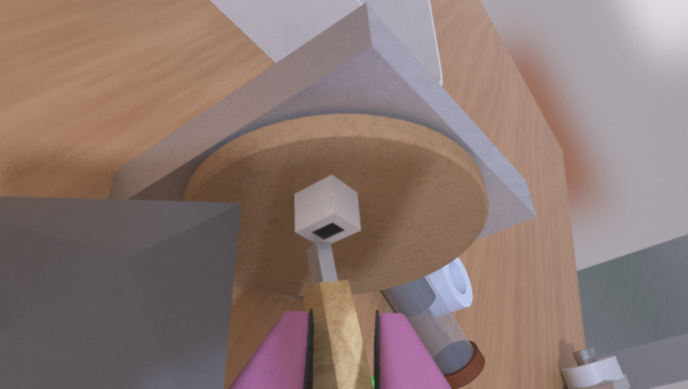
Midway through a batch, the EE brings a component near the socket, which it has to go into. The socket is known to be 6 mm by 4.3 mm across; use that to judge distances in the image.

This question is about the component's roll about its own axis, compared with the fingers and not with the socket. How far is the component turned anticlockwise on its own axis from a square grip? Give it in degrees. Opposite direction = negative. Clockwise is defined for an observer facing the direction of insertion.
-31

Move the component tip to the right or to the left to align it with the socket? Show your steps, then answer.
Tip at (318, 245), socket at (328, 231)
Gap along the axis ≈ 1.3 mm
Pushed straight in, it lands at (317, 241)
Its miss has a component of 10.8 px to the left
Scale that way ≈ 4.17 px/mm
Offset = 10.8 / 4.17 = 2.6 mm
So: Right

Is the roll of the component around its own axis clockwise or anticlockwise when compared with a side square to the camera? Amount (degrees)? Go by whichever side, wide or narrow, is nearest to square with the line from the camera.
Clockwise, 30 degrees

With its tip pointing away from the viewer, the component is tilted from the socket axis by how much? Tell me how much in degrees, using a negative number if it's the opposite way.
-15

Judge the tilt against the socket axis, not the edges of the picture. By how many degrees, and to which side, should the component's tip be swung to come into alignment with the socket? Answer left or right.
7 degrees, right

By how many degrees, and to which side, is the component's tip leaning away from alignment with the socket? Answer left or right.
7 degrees, left

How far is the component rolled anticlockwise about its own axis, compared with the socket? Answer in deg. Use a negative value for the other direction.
25

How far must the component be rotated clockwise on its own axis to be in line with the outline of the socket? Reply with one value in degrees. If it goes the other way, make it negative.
25

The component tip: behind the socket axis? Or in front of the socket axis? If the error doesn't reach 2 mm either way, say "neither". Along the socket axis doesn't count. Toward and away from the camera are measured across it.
Behind
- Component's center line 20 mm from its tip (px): (333, 328)
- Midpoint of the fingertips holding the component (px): (344, 328)
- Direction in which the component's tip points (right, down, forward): [-0.19, -0.92, 0.34]
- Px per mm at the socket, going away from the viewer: 2.2
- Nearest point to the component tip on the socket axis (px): (328, 236)
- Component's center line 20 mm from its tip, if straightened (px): (321, 324)
